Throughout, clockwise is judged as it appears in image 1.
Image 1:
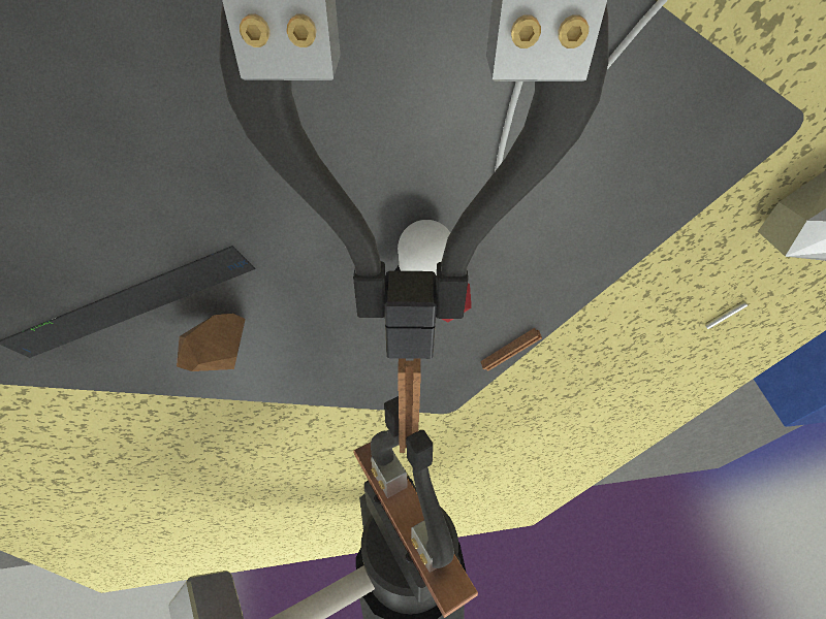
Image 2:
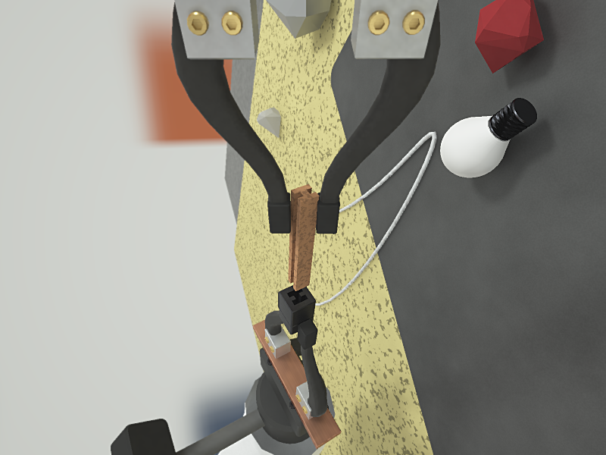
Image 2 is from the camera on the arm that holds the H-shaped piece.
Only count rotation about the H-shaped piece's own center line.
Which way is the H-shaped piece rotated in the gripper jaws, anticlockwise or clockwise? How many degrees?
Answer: clockwise, 31 deg
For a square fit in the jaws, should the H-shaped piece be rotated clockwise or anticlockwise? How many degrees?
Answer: anticlockwise, 31 deg
